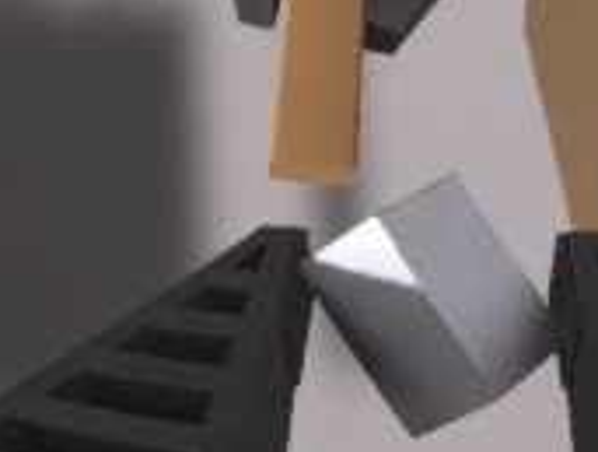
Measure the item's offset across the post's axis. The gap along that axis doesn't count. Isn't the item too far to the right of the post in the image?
Yes
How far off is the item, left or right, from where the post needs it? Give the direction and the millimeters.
10 mm right
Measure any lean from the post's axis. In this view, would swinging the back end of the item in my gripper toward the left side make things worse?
No
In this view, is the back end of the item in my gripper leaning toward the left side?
No
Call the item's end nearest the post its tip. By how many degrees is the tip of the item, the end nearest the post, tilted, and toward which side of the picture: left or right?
34.3° to the left
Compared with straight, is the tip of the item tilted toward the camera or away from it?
The tip is tilted 3.4° toward the camera.
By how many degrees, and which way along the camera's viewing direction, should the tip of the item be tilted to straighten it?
3.4° away from the camera
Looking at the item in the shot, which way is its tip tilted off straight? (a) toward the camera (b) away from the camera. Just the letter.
a
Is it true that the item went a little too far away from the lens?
No
